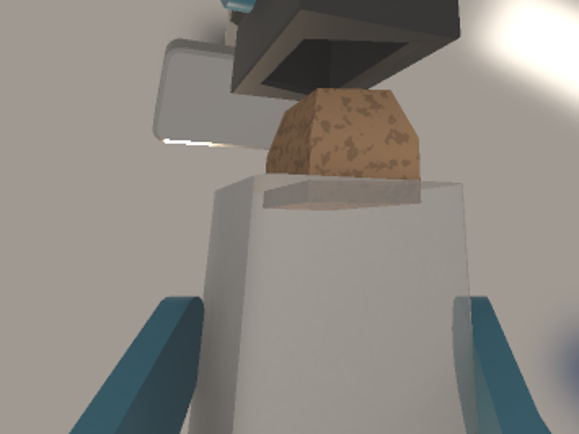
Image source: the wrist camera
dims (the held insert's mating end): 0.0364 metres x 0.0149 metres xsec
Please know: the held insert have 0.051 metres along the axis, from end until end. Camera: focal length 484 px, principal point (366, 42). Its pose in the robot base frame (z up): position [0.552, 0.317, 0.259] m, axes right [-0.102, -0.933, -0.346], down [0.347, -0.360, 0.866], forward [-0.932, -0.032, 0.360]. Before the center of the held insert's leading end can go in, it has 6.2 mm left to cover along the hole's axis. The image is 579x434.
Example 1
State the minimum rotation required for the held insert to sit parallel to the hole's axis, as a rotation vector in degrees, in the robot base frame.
[0, 0, 0]
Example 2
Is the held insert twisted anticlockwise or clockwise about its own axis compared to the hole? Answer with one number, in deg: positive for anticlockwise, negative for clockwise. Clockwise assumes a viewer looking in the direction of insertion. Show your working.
Across its leading end, its midline runs from (299, 101) to (356, 107)
Matched to the hole, that would run from (299, 101) to (356, 107)
So it's rolled about 0°
=> 0
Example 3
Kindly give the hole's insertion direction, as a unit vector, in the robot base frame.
[-0.66, 0.32, -0.68]
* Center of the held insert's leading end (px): (329, 104)
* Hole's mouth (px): (325, 71)
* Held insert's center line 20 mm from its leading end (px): (325, 223)
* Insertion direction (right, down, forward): [0.00, -0.93, 0.36]
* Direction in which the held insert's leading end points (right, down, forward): [0.00, -0.93, 0.36]
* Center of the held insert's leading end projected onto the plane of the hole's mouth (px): (330, 71)
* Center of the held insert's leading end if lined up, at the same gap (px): (324, 104)
